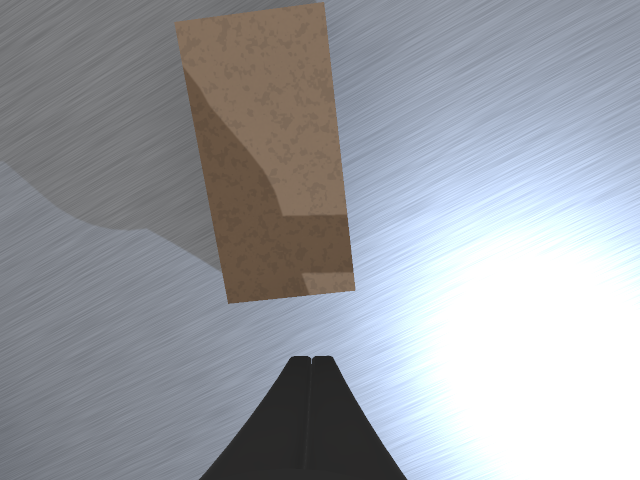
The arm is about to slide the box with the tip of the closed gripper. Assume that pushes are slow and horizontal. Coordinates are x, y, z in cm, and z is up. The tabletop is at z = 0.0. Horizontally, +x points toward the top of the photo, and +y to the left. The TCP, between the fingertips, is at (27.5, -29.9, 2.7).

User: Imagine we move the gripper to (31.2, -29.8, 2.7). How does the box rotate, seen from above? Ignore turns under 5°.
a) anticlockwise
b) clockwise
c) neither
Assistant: c

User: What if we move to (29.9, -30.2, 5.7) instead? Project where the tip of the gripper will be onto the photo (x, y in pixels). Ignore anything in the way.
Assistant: (319, 348)

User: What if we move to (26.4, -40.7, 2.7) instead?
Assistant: (638, 397)

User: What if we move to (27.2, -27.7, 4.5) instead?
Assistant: (236, 407)

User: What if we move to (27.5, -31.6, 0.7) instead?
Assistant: (362, 336)

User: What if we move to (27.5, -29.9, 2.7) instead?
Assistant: (312, 365)

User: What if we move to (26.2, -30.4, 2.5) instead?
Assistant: (328, 395)

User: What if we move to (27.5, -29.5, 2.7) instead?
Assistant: (301, 365)
